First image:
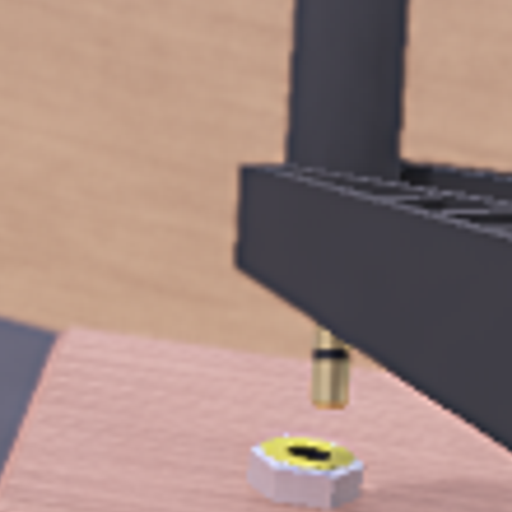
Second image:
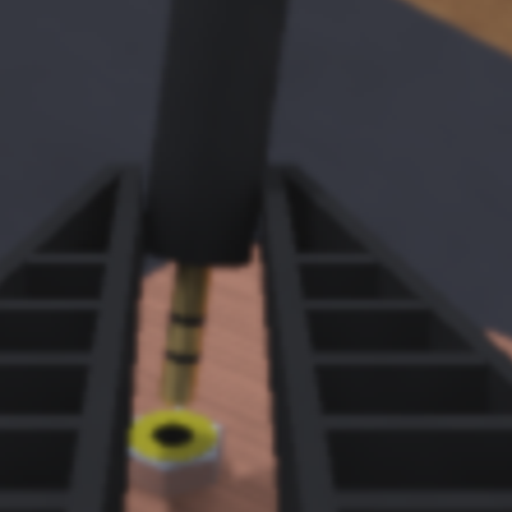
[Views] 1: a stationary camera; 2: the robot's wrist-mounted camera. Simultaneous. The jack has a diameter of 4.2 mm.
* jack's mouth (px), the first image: [308, 453]
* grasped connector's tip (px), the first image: [328, 408]
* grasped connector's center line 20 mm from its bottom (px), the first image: [341, 182]
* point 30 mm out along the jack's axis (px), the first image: [354, 126]
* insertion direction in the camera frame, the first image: [-0.14, 0.94, 0.32]
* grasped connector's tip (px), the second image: [175, 403]
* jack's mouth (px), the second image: [172, 435]
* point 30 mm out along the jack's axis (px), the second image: [170, 148]
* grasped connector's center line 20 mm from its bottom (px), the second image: [204, 191]
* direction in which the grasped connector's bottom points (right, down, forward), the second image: [-0.13, 0.98, 0.16]
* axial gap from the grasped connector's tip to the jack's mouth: 4.7 mm
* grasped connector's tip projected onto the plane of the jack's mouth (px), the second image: [176, 445]
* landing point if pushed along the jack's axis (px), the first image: [321, 458]

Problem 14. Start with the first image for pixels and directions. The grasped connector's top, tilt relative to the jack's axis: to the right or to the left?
left

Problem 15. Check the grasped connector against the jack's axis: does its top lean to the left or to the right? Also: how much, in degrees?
5° left

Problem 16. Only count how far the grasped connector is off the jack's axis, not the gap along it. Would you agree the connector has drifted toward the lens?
Yes

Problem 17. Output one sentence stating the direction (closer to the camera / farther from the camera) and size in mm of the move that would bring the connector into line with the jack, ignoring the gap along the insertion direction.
Move it 1.0 mm farther from the camera.

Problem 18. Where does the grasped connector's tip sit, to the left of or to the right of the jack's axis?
right

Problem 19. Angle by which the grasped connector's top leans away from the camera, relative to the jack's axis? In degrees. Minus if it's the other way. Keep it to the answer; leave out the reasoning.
19

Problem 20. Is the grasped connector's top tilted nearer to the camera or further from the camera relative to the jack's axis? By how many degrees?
19° further

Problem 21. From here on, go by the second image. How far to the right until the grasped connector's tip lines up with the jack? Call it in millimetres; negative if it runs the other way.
-0.3
